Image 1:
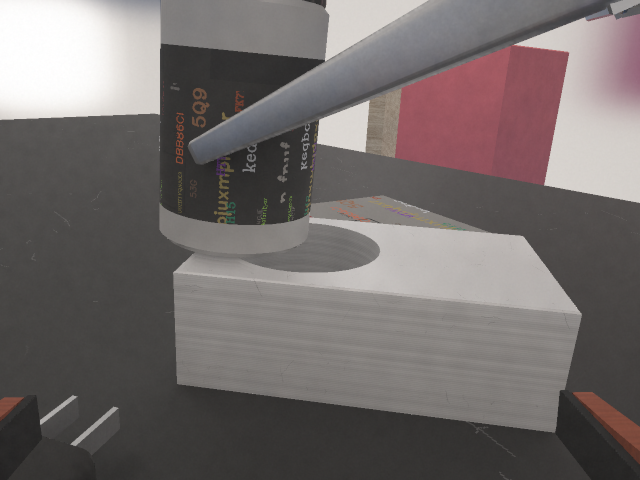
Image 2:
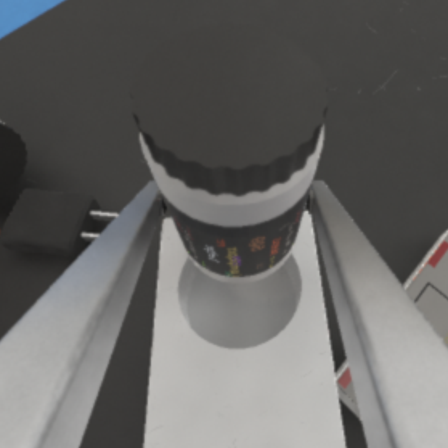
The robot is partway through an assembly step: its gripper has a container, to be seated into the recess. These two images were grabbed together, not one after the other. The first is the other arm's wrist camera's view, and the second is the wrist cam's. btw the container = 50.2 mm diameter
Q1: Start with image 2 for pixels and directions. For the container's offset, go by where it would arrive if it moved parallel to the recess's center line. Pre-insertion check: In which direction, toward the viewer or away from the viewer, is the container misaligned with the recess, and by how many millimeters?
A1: Away from the viewer, 24.3 mm
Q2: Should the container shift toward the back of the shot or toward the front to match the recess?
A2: Toward the front
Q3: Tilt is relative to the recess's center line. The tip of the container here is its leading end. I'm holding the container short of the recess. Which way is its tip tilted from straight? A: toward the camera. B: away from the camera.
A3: B
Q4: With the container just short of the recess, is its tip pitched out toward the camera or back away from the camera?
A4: Back away from the camera
